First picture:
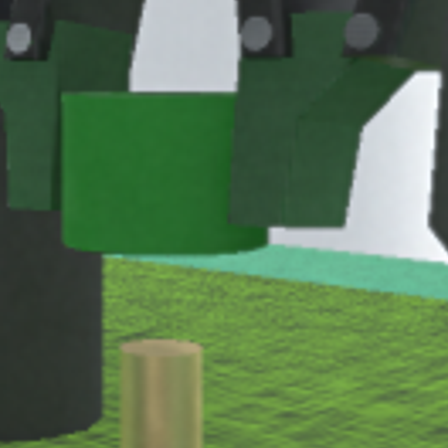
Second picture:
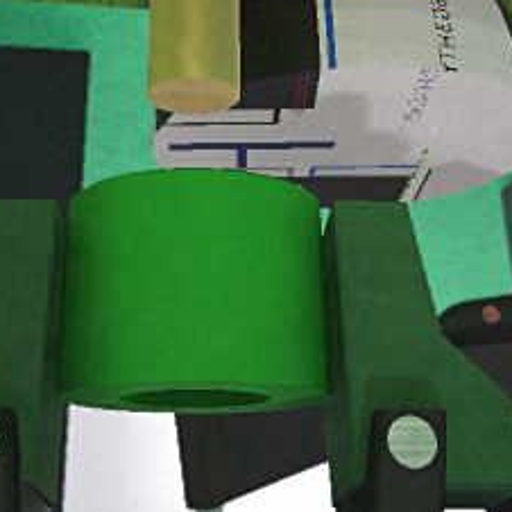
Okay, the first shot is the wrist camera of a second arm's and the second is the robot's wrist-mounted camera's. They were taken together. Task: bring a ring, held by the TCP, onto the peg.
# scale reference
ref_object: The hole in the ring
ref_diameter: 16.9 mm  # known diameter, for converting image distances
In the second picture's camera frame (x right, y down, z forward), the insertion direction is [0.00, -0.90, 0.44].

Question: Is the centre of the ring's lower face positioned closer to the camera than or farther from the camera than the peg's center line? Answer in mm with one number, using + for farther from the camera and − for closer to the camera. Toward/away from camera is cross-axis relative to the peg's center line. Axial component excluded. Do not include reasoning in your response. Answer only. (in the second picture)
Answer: -1.1
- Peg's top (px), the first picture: x=160, y=347
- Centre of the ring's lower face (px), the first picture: x=165, y=242
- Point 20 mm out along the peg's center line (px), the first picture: x=160, y=212
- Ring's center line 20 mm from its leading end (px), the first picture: x=166, y=106
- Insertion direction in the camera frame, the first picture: [0.01, 1.00, 0.08]
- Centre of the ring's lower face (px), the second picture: x=194, y=209
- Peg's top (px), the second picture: x=193, y=96
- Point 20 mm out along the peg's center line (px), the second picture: x=192, y=248
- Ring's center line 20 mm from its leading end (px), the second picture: x=194, y=381
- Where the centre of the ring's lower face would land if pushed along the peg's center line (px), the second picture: x=195, y=93
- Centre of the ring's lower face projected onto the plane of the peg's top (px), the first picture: x=165, y=346
